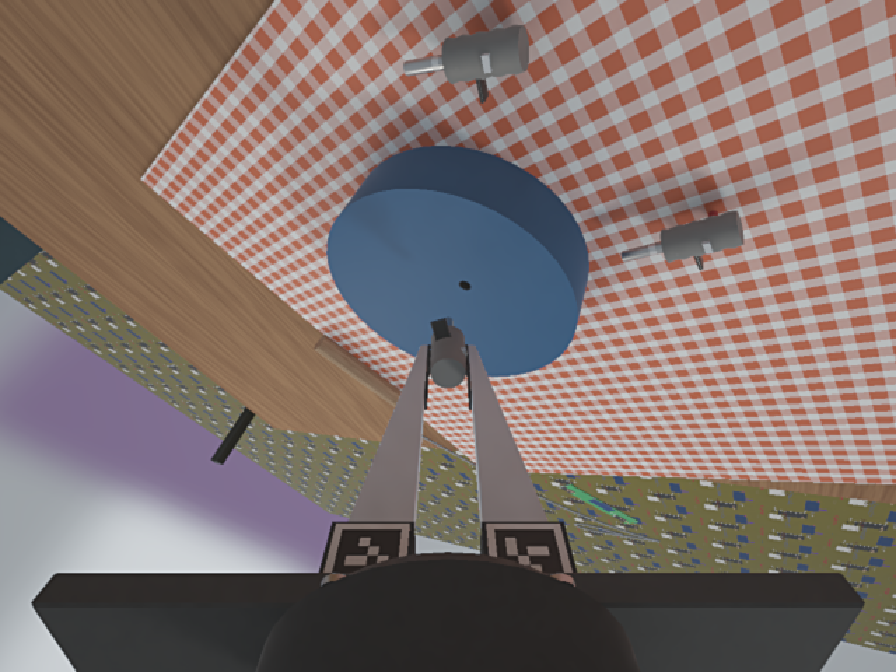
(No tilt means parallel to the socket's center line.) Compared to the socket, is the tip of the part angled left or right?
Left.
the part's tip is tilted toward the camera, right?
no
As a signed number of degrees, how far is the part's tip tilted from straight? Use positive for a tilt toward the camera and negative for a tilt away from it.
-31°
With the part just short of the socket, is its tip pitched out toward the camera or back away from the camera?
Back away from the camera
